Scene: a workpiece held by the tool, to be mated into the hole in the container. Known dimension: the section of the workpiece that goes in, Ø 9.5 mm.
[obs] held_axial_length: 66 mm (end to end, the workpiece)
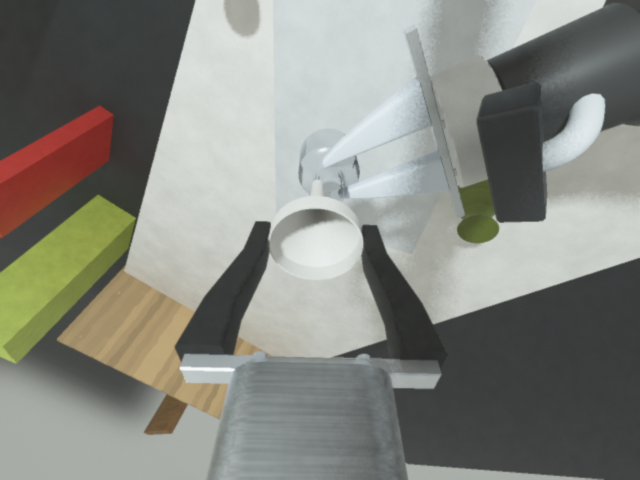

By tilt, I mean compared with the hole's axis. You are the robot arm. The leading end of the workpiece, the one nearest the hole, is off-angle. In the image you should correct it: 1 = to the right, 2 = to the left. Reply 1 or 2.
2

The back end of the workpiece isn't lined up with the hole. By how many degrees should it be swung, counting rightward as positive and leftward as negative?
+2°
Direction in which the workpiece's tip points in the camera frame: [0.01, -0.63, 0.78]
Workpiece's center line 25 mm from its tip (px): (317, 204)
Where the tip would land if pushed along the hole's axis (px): (317, 184)
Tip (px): (317, 184)
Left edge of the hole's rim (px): (317, 193)

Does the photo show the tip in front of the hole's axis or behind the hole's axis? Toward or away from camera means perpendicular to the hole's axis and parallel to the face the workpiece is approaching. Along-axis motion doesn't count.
In front

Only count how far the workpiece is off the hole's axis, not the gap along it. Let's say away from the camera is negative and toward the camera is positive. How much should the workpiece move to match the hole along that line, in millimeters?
-7.6 mm
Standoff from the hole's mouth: 0.6 mm
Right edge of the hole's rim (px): (343, 192)
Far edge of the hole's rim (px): (331, 203)

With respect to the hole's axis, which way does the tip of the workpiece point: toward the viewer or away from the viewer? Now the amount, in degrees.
0 degrees
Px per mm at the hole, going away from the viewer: 1.2
